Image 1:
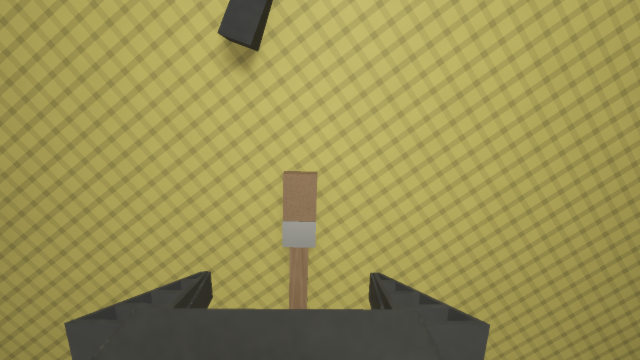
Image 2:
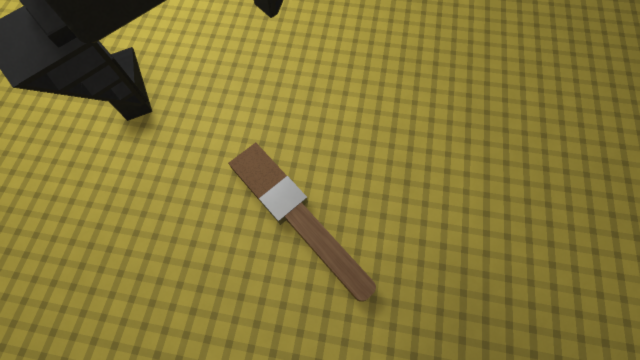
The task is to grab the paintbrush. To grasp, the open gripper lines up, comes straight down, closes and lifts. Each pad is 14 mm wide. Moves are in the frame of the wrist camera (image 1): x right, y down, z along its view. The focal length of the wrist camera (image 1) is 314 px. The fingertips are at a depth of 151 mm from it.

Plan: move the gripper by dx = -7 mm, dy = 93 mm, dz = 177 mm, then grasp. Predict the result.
It's held firmly, and lifts cleanly.

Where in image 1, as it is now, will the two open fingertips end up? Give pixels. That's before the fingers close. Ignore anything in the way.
[263, 317] and [335, 317]

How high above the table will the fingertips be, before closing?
5 mm

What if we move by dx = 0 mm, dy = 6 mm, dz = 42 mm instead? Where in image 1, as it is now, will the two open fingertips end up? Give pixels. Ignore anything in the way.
[235, 271] and [358, 272]
